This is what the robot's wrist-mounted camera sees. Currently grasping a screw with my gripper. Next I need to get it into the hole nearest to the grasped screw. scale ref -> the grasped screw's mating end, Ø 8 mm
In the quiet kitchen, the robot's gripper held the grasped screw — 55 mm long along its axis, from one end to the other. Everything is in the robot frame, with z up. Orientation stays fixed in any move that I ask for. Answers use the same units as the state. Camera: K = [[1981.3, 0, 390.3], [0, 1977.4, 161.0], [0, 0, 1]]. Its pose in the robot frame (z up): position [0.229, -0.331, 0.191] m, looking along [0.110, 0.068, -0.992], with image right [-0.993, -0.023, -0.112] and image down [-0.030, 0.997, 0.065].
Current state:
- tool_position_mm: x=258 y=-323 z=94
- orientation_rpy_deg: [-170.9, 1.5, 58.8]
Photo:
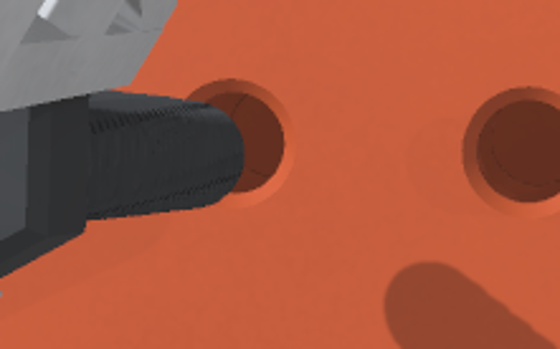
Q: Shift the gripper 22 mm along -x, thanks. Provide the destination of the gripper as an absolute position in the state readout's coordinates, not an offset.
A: x=236 y=-323 z=94
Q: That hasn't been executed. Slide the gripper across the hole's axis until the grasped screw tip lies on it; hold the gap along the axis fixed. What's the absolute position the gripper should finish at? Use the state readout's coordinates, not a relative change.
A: x=258 y=-323 z=94
